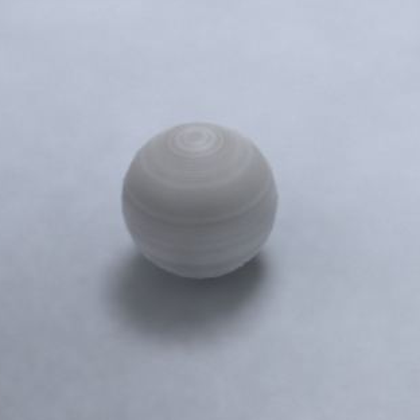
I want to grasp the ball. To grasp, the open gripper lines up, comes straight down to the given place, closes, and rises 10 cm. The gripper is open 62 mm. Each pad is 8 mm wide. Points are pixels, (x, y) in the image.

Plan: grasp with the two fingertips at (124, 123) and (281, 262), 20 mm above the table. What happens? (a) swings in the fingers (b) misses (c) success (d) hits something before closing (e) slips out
c
